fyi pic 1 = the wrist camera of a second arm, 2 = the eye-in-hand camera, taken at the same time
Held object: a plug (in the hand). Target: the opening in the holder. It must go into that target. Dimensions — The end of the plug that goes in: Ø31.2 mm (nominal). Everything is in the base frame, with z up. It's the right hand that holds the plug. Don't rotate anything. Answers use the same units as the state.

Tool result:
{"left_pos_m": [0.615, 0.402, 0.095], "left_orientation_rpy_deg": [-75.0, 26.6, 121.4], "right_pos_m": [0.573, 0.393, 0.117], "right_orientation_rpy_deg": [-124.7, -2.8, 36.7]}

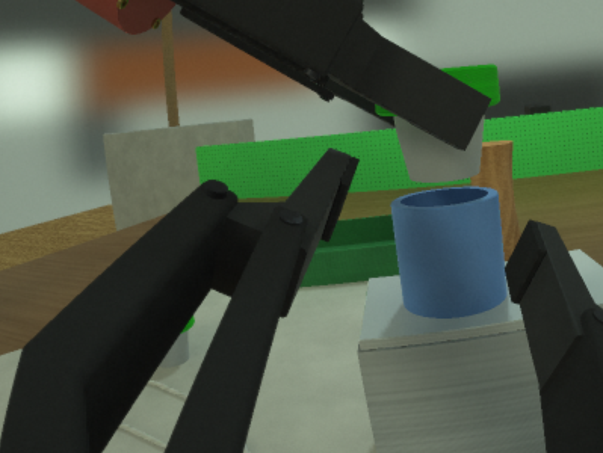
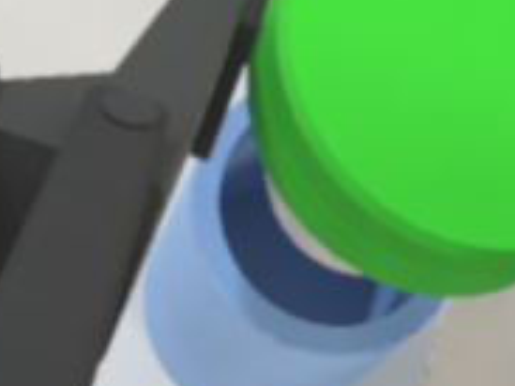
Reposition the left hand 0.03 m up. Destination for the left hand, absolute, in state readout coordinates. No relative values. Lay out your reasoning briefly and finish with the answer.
Now at [0.615, 0.402, 0.095]
Move by [0.000, 0.000, 0.030]
x: 0.615 + 0.000 = 0.615
y: 0.402 + 0.000 = 0.402
z: 0.095 + 0.030 = 0.125
Answer: [0.615, 0.402, 0.125]
